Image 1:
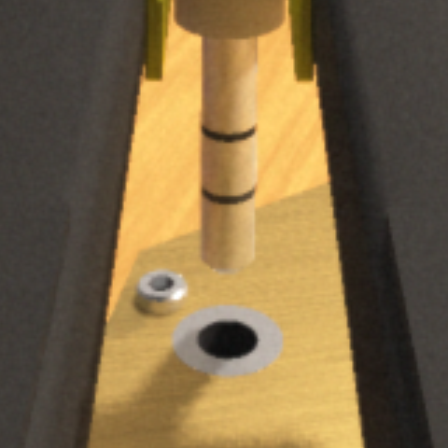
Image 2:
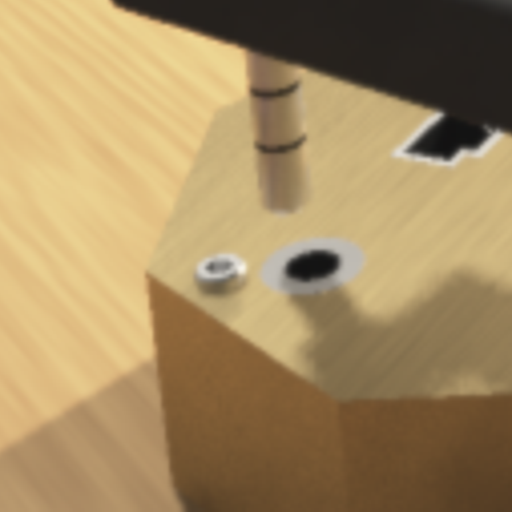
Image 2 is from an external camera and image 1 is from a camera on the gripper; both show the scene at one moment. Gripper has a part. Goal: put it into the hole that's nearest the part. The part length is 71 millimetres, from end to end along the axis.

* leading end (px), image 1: (227, 262)
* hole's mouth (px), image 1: (227, 339)
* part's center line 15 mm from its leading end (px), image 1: (228, 140)
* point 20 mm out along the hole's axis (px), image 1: (229, 176)
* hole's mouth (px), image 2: (313, 265)
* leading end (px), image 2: (287, 205)
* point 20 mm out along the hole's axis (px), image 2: (298, 121)
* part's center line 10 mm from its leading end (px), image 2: (279, 133)
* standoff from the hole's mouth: 7.5 mm
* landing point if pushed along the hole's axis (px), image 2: (293, 259)
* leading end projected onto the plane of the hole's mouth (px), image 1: (226, 321)
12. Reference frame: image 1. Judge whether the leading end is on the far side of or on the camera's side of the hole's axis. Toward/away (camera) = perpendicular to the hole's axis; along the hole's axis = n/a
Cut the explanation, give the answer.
far side
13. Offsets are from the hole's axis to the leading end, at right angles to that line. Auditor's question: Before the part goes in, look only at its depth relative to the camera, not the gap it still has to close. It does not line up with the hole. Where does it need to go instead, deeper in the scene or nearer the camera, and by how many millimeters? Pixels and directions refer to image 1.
Nearer the camera, 3.3 mm
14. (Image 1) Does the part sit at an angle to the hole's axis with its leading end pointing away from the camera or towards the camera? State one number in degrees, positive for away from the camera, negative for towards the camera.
0
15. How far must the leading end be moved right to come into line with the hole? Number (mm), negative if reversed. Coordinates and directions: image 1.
0.1
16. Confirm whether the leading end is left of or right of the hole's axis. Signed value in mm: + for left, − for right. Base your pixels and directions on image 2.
2.3
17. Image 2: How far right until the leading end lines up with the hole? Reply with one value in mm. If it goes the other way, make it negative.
2.3
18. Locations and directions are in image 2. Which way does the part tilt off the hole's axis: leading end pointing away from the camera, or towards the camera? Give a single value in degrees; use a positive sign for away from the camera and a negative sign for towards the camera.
0
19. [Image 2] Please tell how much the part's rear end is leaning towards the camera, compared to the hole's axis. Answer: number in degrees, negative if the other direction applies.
0
